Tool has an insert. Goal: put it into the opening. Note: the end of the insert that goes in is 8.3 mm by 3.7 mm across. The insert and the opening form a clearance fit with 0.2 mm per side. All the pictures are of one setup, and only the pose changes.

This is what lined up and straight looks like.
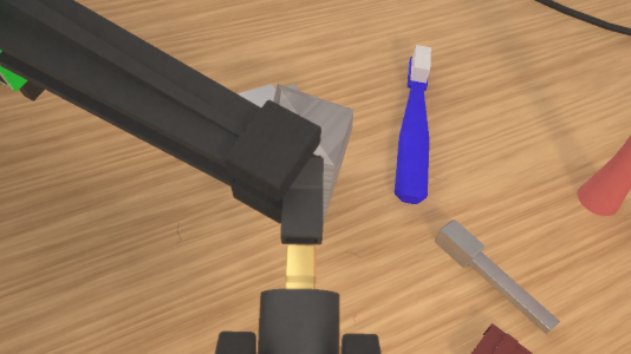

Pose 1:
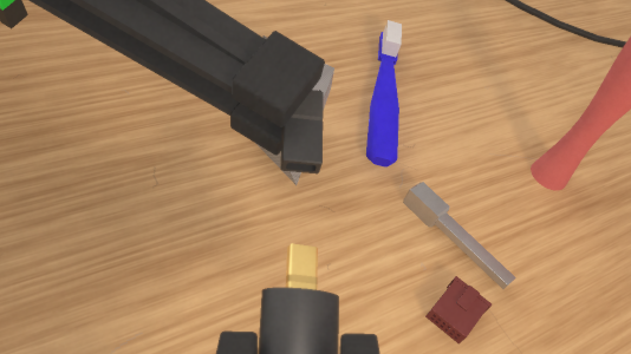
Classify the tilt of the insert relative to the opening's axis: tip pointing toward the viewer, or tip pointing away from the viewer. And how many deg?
toward, 1 deg
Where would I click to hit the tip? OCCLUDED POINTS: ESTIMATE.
(302,247)

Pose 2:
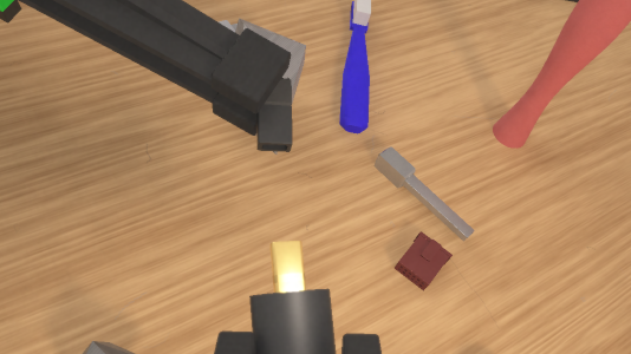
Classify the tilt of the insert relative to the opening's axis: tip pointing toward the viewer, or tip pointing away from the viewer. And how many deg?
toward, 8 deg
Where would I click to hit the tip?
(285,242)

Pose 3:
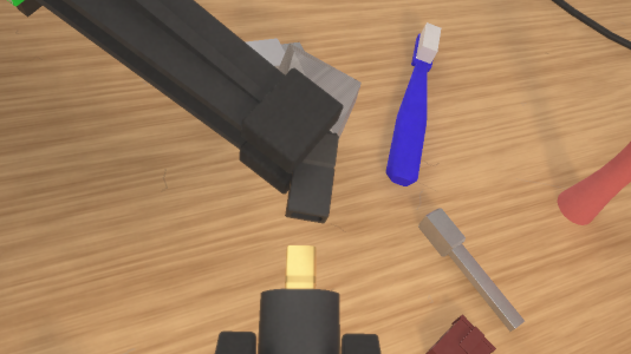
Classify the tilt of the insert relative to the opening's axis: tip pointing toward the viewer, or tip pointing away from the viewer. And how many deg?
away, 5 deg
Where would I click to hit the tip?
(301,247)

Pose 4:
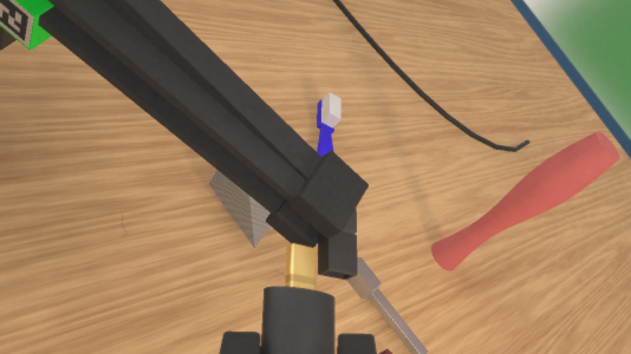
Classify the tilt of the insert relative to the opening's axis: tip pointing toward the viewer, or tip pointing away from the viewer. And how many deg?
0 deg
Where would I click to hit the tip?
(301,247)

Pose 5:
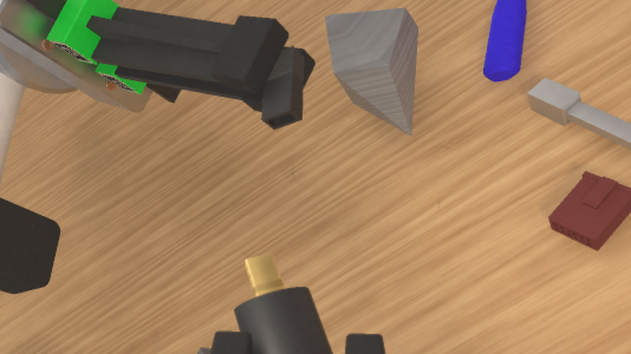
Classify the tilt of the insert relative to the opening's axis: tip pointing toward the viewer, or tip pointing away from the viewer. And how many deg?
away, 9 deg
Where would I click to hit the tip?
(258,258)

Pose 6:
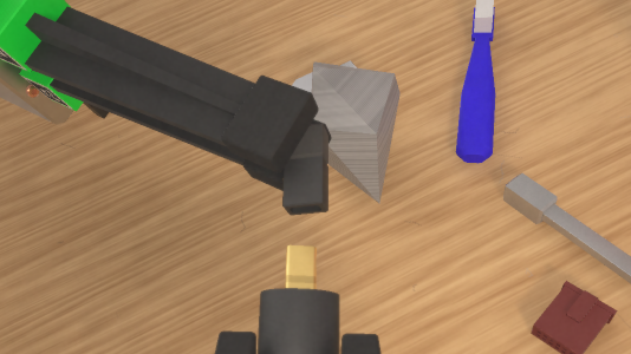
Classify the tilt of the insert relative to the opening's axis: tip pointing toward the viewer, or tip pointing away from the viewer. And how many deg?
away, 1 deg
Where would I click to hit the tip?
(301,247)
